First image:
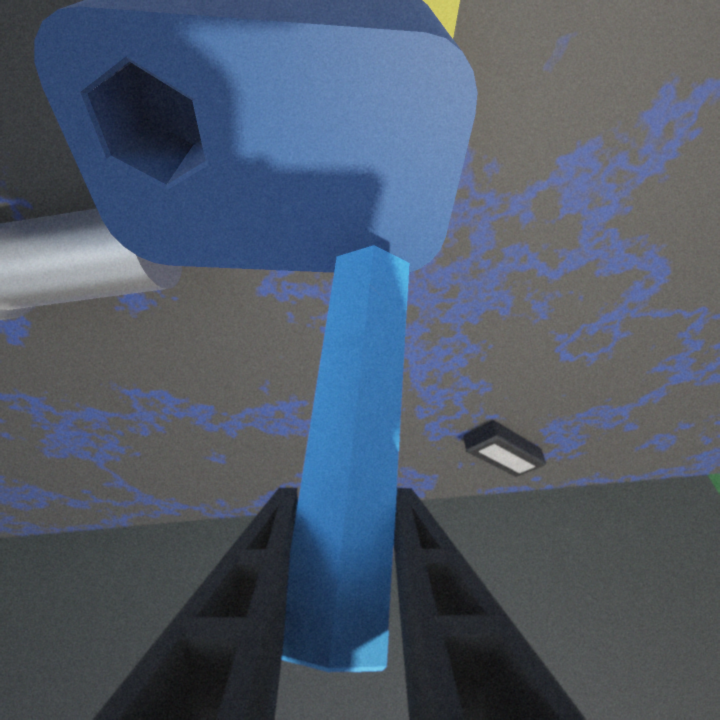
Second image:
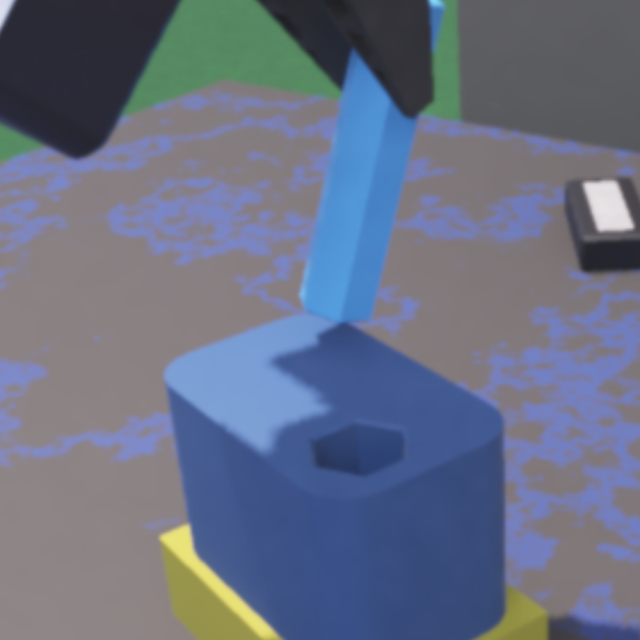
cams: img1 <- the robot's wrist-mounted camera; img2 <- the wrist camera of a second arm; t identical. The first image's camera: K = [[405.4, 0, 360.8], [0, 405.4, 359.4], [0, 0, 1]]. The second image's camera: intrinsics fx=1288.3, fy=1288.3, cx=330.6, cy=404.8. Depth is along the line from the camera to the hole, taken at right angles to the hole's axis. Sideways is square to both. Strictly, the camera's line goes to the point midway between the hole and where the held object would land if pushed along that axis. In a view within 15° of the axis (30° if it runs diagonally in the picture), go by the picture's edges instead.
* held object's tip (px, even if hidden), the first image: [372, 271]
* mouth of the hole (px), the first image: [148, 130]
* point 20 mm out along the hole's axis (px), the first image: [93, 190]
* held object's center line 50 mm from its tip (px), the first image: [341, 565]
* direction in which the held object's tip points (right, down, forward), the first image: [0.10, -0.89, 0.44]
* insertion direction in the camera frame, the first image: [-0.01, -0.75, 0.67]
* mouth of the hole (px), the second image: [359, 446]
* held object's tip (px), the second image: [334, 309]
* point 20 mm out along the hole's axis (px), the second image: [351, 340]
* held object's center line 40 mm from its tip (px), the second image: [379, 107]
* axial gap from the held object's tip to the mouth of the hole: 5.8 mm
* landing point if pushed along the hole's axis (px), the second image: [337, 335]
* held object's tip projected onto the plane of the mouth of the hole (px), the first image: [371, 253]
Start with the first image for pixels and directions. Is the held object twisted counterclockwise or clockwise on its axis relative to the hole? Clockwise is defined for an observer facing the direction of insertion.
counterclockwise
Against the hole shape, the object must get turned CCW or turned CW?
CW
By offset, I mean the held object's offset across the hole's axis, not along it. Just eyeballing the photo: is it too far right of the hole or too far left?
It's too far right.
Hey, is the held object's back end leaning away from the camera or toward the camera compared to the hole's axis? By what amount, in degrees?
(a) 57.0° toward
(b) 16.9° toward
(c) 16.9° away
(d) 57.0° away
c
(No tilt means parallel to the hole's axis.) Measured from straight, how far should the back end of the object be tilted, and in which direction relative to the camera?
16.9°, toward the camera
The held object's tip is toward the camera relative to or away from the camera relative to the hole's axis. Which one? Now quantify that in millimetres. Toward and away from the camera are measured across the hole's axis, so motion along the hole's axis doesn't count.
away, 6.8 mm
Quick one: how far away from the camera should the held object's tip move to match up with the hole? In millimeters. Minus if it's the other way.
-6.8
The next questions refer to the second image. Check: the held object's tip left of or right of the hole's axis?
left
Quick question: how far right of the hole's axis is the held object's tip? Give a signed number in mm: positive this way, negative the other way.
-2.5
